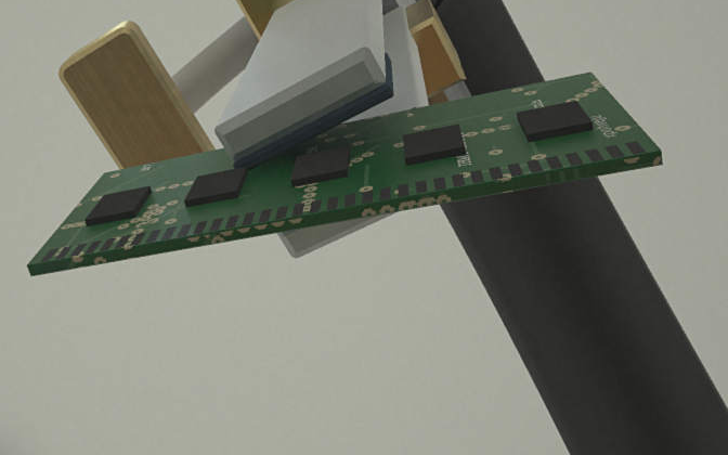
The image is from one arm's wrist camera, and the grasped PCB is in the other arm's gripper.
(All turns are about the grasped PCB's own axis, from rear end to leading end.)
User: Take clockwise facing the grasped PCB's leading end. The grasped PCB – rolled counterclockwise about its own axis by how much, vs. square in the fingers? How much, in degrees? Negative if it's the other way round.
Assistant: -16
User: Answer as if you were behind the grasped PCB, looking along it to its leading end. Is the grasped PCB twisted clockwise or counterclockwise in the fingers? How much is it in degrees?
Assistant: counterclockwise, 16 degrees
